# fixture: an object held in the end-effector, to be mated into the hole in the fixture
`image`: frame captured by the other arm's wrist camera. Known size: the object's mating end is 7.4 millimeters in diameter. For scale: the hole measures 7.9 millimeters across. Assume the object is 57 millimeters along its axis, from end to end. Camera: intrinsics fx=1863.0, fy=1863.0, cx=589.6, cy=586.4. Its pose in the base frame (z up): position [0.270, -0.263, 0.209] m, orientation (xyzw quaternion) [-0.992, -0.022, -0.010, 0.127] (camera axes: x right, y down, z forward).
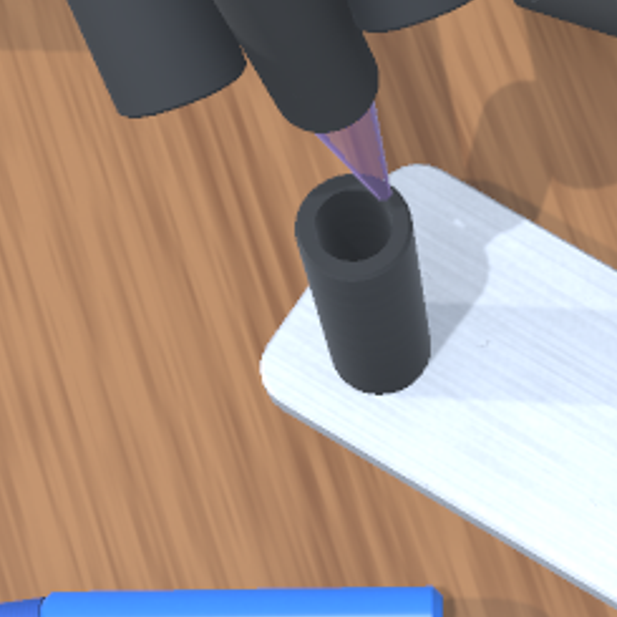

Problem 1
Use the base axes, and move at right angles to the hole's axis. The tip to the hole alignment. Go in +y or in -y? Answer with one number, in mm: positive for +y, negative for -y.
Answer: -1.3

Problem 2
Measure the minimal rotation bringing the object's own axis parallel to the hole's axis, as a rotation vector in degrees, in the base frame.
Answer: [-3, 7, 0]

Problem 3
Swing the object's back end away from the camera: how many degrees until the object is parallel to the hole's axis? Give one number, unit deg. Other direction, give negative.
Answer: 1
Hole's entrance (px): (353, 225)

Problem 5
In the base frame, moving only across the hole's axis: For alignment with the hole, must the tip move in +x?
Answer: No
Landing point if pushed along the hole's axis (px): (387, 214)

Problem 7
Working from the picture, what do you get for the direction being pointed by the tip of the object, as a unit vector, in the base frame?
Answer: [0.13, 0.05, -0.99]

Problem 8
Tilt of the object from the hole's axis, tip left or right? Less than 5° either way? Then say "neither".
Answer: Right

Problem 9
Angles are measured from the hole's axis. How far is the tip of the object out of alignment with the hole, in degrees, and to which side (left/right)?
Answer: 8 degrees, right
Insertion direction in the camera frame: [-0.02, 0.25, 0.97]
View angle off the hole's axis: 26°
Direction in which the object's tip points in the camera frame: [0.11, 0.20, 0.97]
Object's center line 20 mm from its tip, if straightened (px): (365, 89)

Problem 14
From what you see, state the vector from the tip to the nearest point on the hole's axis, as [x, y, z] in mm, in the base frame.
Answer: [-3.4, -1.3, 0.0]
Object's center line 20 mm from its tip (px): (334, 99)
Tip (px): (384, 193)
